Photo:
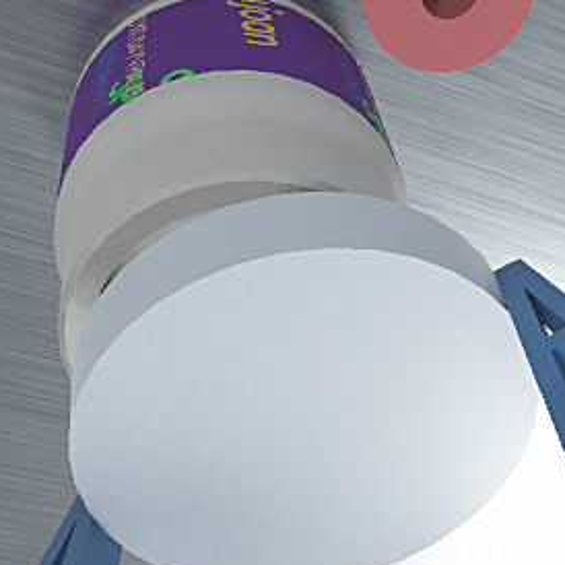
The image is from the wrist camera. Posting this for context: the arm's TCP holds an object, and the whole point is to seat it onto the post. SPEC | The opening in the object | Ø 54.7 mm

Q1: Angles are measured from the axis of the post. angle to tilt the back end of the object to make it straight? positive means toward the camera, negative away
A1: +3°
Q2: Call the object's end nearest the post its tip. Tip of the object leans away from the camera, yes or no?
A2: No
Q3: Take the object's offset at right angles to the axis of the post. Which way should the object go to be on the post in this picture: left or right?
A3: left
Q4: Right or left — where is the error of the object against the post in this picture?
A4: Right
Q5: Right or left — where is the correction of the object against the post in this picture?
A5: Left
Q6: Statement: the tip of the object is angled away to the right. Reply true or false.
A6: false
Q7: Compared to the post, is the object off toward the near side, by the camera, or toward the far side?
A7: Toward the near side, 5 mm.
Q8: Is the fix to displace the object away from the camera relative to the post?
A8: Yes
